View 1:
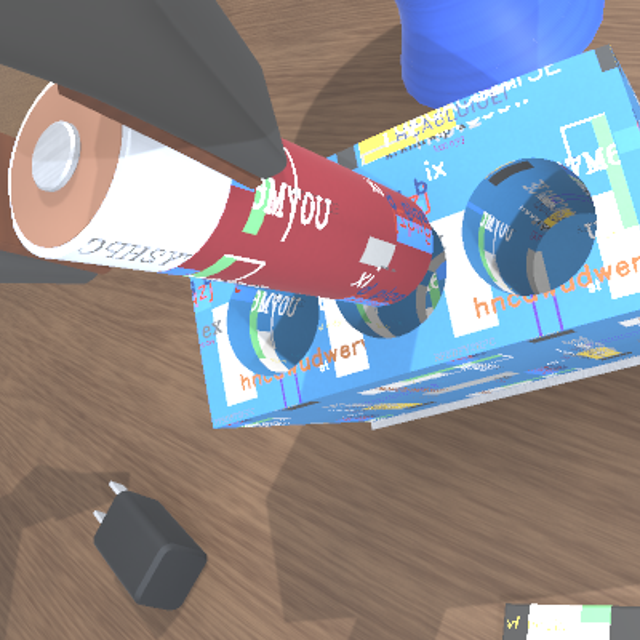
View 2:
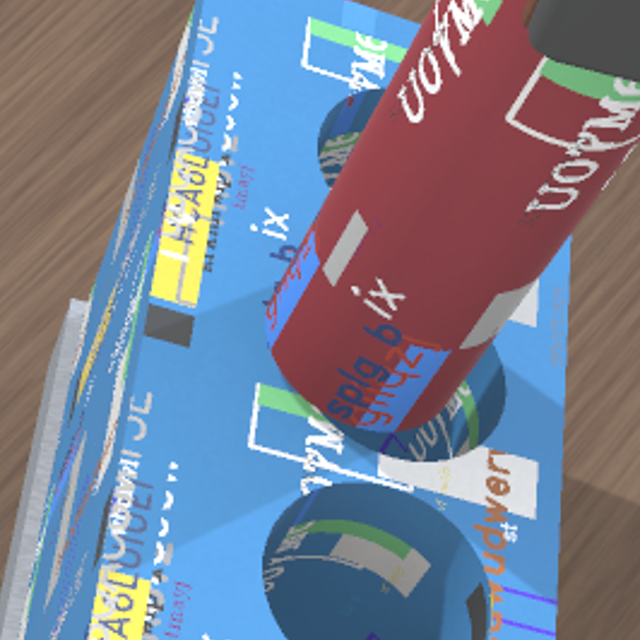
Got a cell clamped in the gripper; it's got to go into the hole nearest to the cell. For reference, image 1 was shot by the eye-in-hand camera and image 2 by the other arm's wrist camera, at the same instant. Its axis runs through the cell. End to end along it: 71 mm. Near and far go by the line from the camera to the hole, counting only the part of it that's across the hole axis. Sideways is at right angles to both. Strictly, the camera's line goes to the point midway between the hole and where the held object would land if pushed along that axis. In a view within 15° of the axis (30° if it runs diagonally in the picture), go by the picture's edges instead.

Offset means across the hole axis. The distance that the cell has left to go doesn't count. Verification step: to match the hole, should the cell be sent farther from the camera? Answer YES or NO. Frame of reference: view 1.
NO
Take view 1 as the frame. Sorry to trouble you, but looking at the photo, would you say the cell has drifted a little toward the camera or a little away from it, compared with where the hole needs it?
away
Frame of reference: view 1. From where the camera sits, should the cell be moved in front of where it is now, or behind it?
in front
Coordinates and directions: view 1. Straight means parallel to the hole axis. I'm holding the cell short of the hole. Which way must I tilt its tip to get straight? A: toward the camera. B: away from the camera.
A
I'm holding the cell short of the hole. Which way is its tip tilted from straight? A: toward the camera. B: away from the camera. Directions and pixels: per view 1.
B
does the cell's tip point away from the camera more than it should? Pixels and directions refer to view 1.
yes
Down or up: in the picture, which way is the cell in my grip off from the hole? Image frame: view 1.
up
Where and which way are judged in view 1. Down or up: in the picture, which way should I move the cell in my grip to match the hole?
down
